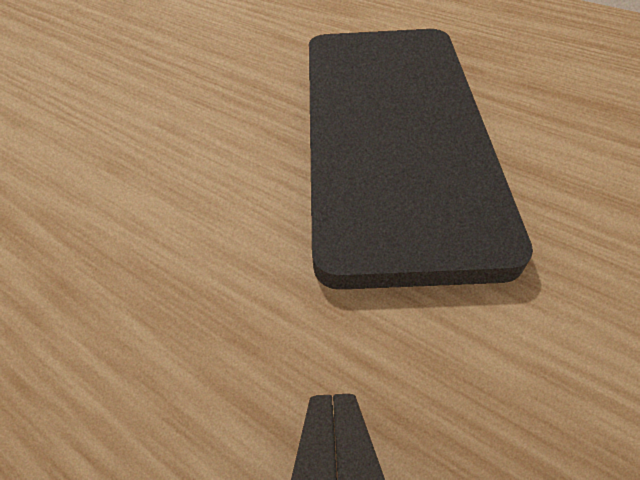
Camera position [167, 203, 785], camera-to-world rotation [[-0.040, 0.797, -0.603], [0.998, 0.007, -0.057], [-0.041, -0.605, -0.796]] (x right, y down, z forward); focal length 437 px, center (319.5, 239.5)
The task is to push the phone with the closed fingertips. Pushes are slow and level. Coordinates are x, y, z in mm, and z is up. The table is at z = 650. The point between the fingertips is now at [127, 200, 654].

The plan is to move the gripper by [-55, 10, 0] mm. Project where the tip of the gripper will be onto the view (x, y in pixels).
[364, 249]

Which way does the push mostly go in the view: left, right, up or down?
up

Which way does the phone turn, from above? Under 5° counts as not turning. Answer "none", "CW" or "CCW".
none

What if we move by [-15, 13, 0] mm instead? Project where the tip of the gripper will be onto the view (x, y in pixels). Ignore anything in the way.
[374, 351]

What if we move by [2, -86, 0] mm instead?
[49, 399]

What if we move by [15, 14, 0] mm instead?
[382, 459]
